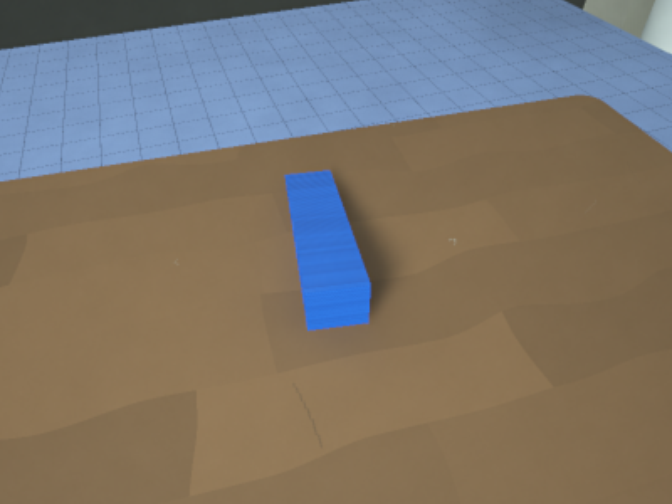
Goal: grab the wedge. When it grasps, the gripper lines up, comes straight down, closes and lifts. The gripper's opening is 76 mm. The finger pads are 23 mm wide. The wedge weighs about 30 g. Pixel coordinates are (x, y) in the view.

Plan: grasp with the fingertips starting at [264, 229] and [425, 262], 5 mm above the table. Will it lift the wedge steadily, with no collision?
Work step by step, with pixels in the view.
Way in: clear.
The fingers overlap it by 13 mm from their tips.
Width at the pads: 32 mm
Once gripped, the pads press on it head-on.
Weight: about 30 g
Center of mass: [324, 247], 7 mm horizontally from the middle of where it's gripped
The pads can hold that.
Answer: Yes.
